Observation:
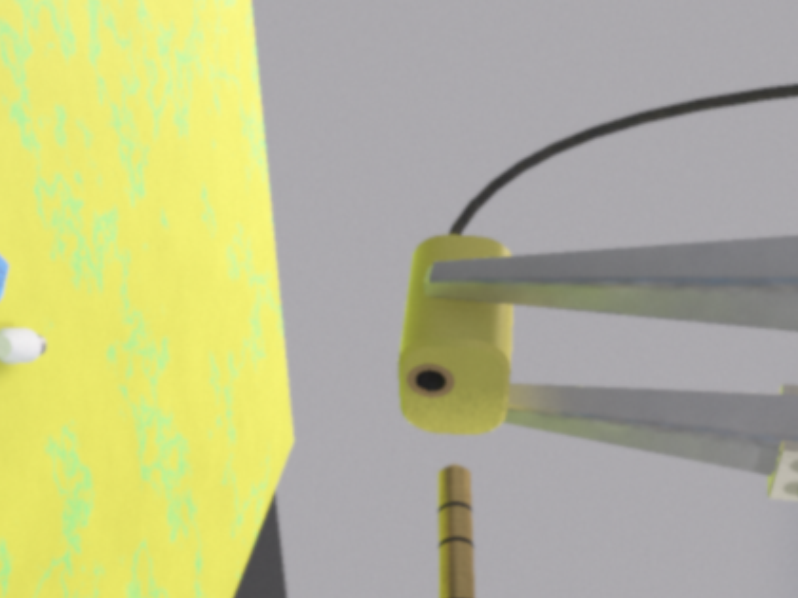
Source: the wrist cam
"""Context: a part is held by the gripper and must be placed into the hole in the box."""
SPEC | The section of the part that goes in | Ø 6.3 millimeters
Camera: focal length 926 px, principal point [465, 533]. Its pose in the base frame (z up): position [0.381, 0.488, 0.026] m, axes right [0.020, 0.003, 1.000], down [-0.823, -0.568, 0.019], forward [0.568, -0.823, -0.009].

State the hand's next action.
Swing the part's back end 5° left and 3° toward the camera, pivoting on its tip. Move the part 0.63 cm left and 0.56 cm away from the camera. Then guide it straight in.

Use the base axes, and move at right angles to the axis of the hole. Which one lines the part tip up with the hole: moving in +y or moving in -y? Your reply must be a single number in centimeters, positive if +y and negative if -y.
-0.51

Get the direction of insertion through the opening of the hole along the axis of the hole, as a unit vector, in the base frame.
[1.00, 0.00, 0.03]

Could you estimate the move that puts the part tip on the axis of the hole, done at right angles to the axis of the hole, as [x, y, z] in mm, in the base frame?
[0.2, -5.1, -6.8]
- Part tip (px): [454, 471]
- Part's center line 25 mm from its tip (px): [457, 587]
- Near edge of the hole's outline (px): [431, 369]
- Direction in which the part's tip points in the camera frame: [-0.03, -0.85, 0.52]
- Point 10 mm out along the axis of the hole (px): [427, 416]

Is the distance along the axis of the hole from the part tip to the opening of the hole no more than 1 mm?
No
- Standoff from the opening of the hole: 2.82 cm
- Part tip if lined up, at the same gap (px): [419, 485]
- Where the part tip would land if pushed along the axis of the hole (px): [462, 364]
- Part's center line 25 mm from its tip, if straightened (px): [445, 583]
